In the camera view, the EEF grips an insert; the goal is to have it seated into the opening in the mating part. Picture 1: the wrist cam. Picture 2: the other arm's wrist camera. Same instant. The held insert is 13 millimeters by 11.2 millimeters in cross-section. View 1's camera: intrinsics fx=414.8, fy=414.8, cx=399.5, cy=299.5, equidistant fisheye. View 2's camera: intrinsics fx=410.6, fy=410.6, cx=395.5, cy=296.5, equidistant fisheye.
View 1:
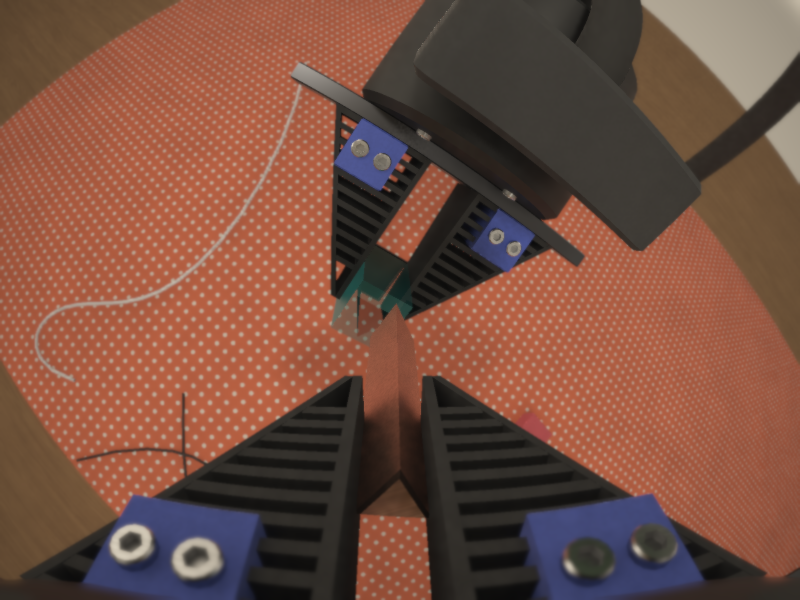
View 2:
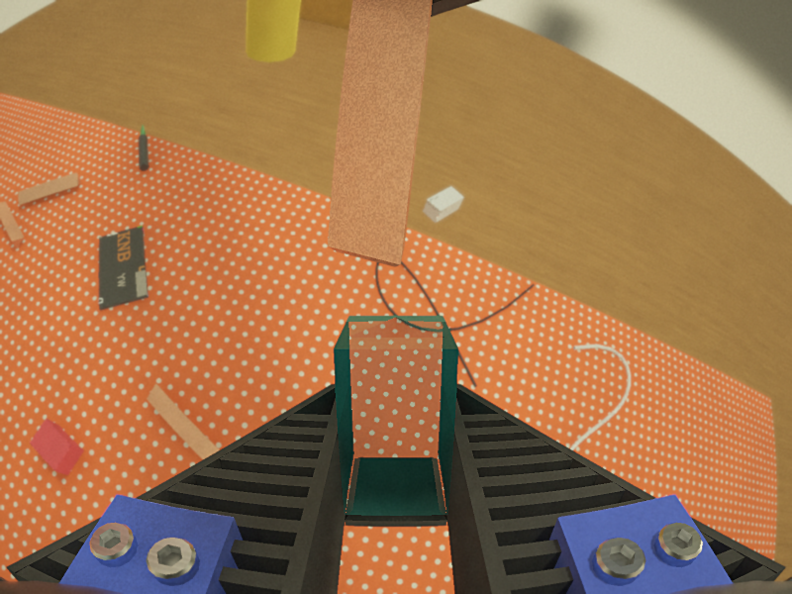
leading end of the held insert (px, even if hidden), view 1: [393, 326]
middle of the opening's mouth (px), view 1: [371, 317]
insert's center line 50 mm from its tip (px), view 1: [394, 437]
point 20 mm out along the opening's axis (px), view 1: [369, 355]
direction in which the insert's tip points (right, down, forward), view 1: [-0.02, -0.36, 0.93]
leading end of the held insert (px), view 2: [376, 256]
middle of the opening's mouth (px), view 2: [395, 329]
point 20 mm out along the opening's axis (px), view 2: [395, 212]
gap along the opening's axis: 13.5 mm
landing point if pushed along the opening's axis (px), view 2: [377, 345]
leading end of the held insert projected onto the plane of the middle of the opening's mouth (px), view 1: [392, 302]
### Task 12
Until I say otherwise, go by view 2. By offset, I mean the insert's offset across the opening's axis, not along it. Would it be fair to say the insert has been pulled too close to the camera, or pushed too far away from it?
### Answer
pulled
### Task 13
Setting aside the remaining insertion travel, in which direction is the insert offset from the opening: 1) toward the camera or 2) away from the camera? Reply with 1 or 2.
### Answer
1
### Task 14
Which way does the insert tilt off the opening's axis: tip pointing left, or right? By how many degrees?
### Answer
left, 6°
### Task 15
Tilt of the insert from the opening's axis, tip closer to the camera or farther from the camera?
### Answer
farther
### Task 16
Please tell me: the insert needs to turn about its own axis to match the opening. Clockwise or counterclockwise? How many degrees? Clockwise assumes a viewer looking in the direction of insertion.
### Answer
counterclockwise, 33°
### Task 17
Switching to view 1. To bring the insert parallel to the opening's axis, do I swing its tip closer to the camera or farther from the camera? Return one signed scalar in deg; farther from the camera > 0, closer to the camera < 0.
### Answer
-9
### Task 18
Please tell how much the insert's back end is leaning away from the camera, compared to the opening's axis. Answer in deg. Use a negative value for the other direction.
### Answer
-9
